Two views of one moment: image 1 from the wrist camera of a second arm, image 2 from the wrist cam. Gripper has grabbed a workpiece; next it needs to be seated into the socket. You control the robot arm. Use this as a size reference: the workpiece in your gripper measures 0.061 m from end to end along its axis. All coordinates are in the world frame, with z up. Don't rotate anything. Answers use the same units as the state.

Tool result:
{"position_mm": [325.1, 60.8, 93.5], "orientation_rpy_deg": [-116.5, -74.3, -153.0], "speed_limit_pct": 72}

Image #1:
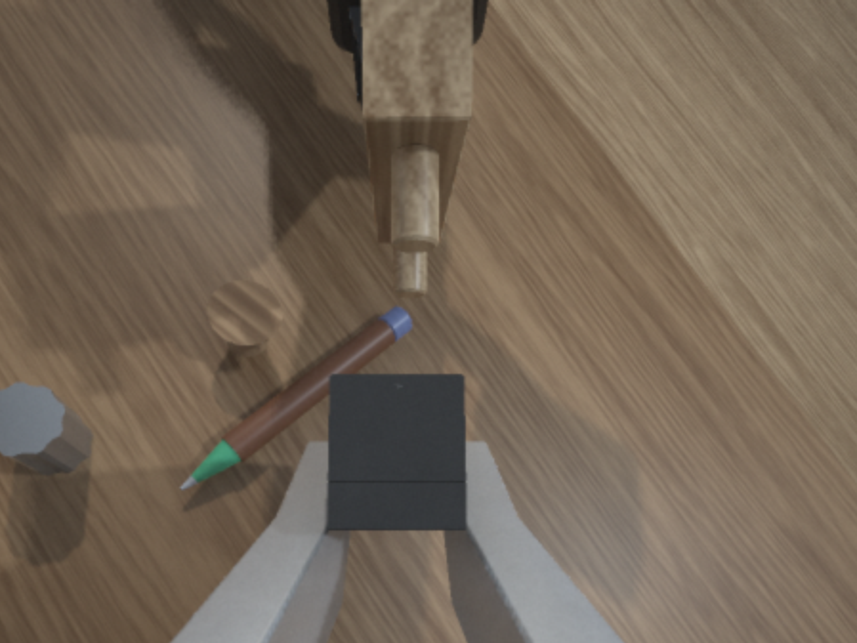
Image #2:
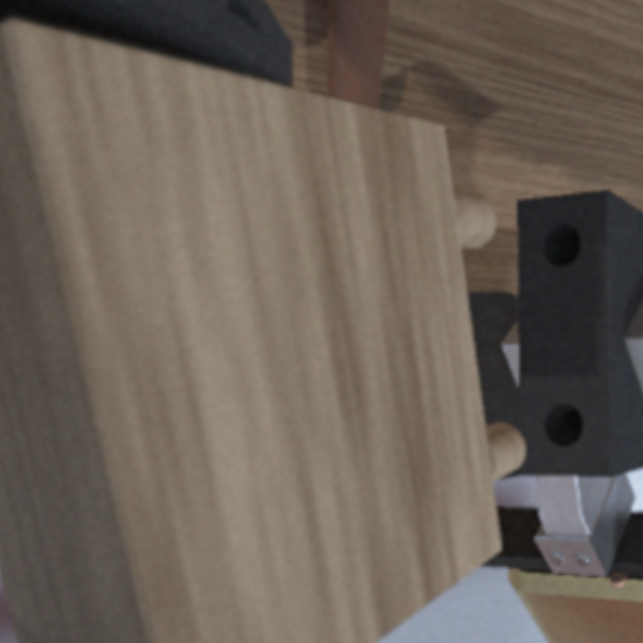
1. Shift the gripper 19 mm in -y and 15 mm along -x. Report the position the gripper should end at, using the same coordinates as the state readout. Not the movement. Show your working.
Now at [325.1, 60.8, 93.5]
Move by [-15.0, -19.0, 0.0]
x: 325.1 - 15.0 = 310.1
y: 60.8 - 19.0 = 41.8
z: 93.5 + 0.0 = 93.5
Answer: [310.1, 41.8, 93.5]
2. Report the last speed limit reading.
72%
